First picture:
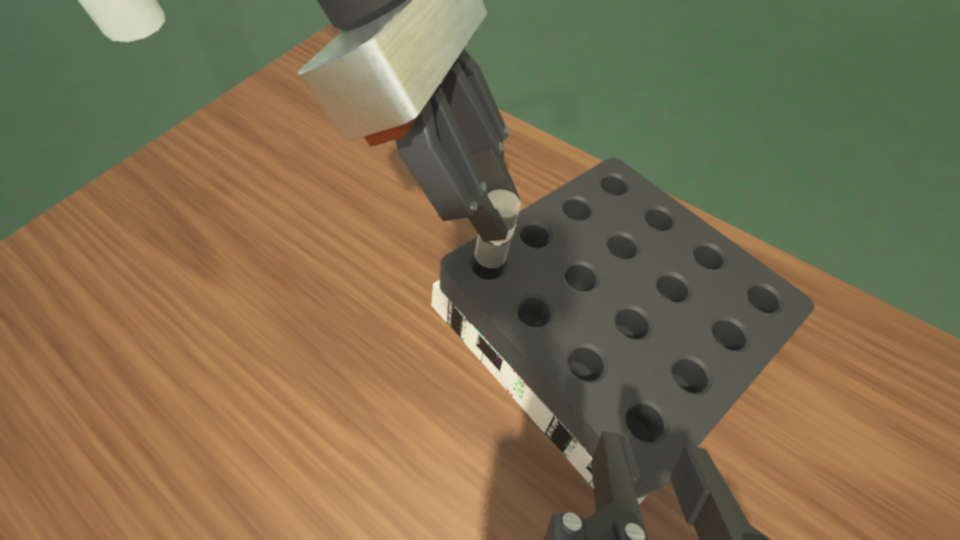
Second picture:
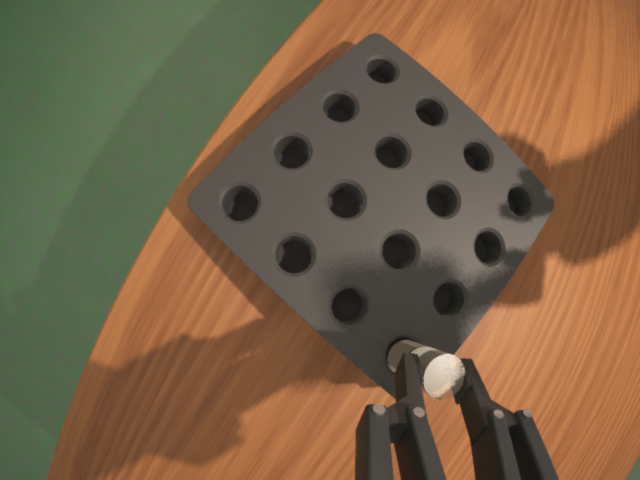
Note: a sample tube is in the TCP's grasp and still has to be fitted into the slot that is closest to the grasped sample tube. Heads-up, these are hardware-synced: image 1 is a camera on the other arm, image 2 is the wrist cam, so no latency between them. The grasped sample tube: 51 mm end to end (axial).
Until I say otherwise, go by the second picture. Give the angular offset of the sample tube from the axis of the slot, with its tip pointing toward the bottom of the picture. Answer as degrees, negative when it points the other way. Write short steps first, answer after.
Tip at (404, 357)
50 mm back along its center line: (443, 376)
If it were straight, that would be at (438, 380)
The difference has a component of 3.3 px toward the top of the picture
At about 2.17 px/mm, that's 3.3 / 2.17 = 1.5 mm
Its tail end leans asin(1.5 / 50) = 2° that way, so its tip points toward the bottom of the picture
Final answer: 2
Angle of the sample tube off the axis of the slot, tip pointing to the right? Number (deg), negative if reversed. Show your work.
Tip at (404, 357)
50 mm back along its center line: (443, 376)
If it were straight, that would be at (438, 380)
The difference has a component of 4.8 px to the right
At about 2.09 px/mm, that's 4.8 / 2.09 = 2.3 mm
Its tail end leans asin(2.3 / 50) = 3° that way, so its tip points to the left
Final answer: -3
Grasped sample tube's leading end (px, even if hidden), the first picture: (490, 255)
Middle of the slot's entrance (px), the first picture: (488, 264)
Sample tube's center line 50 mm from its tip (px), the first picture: (502, 204)
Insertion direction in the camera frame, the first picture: [-0.09, 0.58, 0.81]
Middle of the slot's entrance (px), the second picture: (404, 355)
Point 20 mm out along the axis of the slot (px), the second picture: (415, 362)
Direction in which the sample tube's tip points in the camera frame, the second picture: [-0.12, 0.15, 0.98]
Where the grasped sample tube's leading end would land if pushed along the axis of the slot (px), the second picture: (400, 355)
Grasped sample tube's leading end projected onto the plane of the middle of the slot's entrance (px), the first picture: (489, 262)
